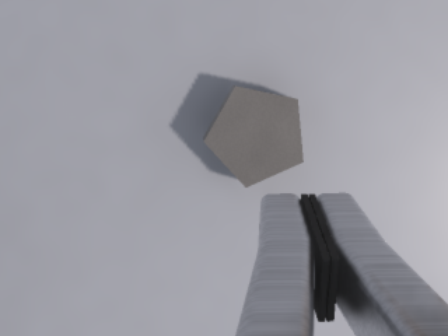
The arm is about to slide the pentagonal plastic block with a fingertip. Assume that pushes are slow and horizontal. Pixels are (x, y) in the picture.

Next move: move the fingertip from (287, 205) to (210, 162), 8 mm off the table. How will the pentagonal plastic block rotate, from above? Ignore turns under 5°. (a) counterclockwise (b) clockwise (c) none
b
